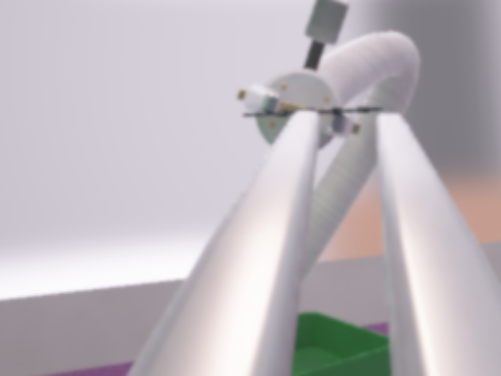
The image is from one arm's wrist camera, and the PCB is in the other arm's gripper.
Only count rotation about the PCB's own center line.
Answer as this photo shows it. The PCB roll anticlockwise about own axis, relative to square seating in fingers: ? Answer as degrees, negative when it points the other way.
+19
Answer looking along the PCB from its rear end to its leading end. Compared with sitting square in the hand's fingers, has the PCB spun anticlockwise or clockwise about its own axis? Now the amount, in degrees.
Clockwise, 19°
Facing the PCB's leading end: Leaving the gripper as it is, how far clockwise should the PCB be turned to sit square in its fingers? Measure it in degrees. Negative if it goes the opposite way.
+19
